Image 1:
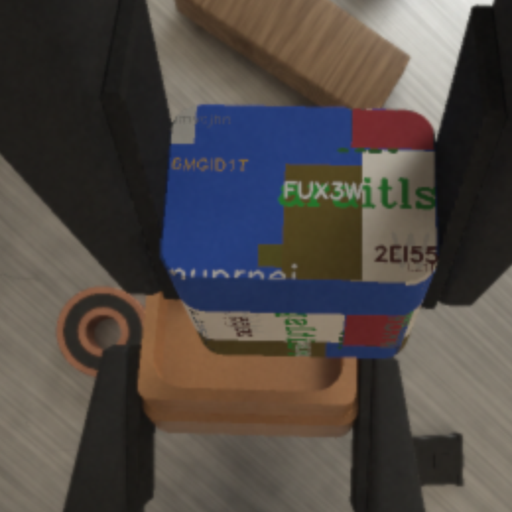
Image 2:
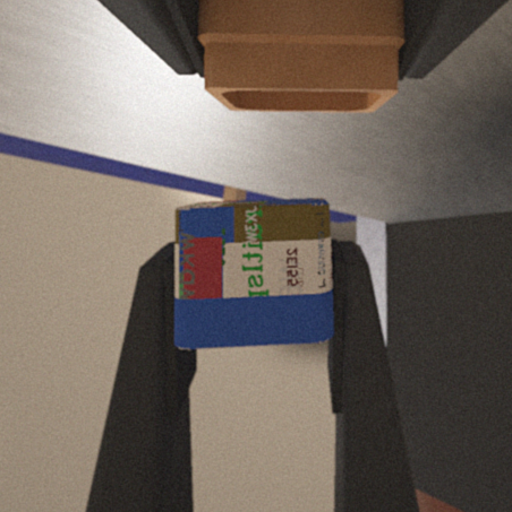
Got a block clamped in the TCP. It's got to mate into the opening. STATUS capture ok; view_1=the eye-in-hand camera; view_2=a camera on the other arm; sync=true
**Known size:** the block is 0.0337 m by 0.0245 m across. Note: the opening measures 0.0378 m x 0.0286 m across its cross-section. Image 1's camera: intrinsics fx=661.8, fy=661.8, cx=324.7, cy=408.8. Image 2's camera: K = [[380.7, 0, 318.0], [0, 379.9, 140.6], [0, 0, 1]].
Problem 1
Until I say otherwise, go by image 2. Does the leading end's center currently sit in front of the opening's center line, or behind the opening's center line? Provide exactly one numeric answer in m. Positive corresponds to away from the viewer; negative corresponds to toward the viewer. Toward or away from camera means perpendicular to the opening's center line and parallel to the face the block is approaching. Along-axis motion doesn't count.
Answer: -0.003
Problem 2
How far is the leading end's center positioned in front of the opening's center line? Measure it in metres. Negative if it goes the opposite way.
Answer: 0.003
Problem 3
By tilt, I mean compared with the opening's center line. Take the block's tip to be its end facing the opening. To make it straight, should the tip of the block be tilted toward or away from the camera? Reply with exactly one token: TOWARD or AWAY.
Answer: TOWARD
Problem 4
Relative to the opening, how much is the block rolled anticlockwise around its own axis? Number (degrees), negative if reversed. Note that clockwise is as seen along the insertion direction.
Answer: 0
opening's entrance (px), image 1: (251, 322)
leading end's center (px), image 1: (304, 286)
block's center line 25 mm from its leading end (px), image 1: (301, 205)
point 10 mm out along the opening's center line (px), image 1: (247, 301)
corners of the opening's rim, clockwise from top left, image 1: (162, 254), (344, 262), (343, 392), (150, 386)
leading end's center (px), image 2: (257, 202)
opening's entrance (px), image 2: (302, 102)
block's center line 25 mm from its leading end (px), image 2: (259, 308)
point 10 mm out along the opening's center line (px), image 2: (301, 140)
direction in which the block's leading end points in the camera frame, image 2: [-0.03, -0.99, 0.10]
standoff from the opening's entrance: 0.025 m
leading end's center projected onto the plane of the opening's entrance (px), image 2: (259, 99)
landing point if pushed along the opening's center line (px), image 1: (302, 342)
